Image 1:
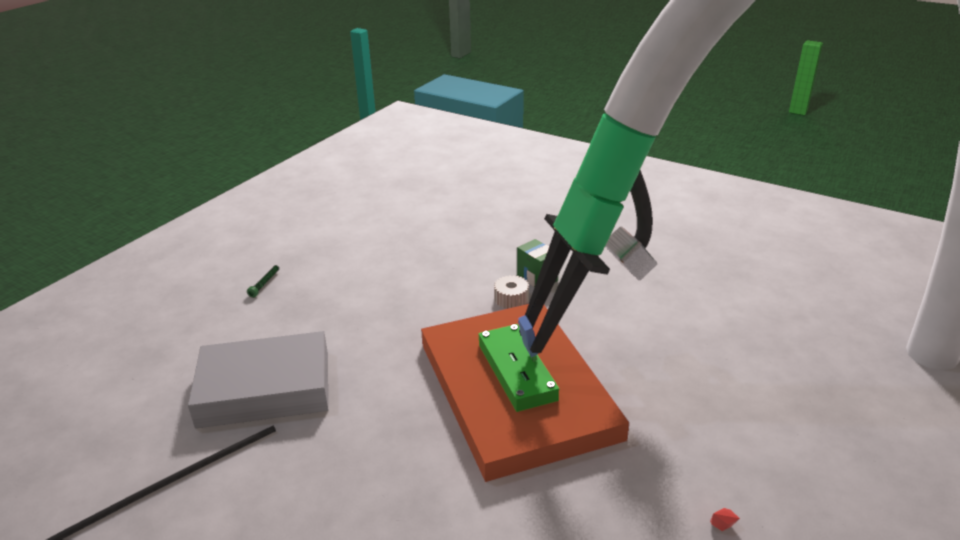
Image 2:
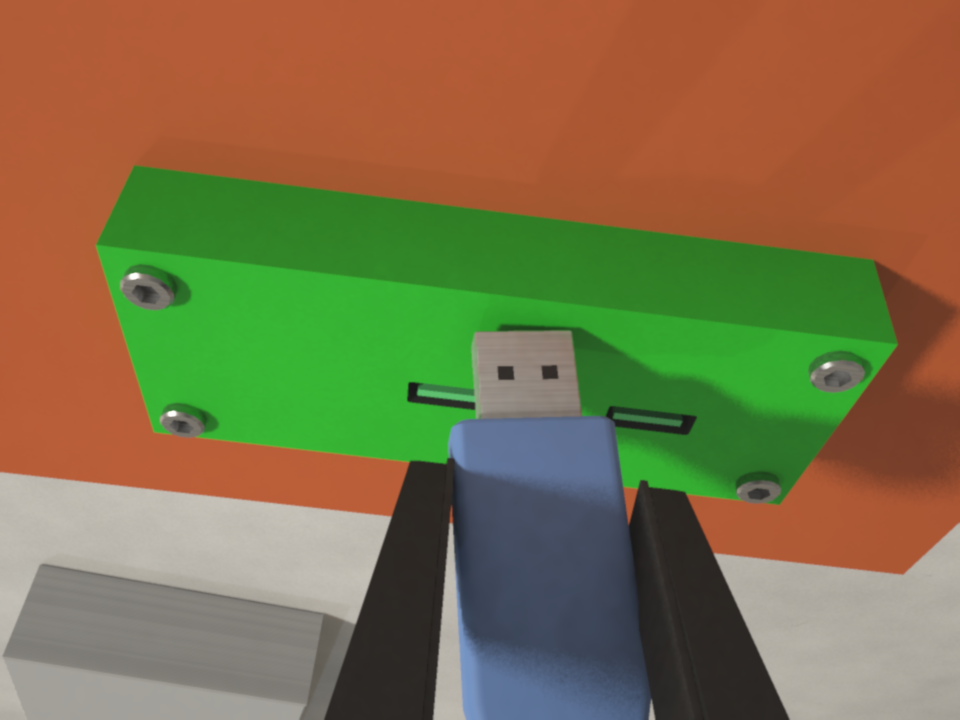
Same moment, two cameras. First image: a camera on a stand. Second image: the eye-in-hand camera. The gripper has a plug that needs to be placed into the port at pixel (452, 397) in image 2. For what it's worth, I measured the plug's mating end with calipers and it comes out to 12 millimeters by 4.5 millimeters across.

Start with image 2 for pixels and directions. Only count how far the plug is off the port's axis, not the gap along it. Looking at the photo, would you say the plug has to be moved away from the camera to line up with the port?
Yes

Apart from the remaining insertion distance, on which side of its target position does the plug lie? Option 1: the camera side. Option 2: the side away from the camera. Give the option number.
1

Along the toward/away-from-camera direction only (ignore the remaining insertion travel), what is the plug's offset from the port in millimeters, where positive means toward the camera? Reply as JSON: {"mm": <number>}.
{"mm": 15.5}

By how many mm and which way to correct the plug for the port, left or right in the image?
8.3 mm left

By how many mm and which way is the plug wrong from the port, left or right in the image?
8.3 mm right

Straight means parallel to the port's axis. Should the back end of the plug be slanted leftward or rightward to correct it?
It should be slanted leftward.

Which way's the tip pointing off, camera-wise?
Toward the camera.

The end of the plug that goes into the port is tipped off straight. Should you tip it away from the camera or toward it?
away
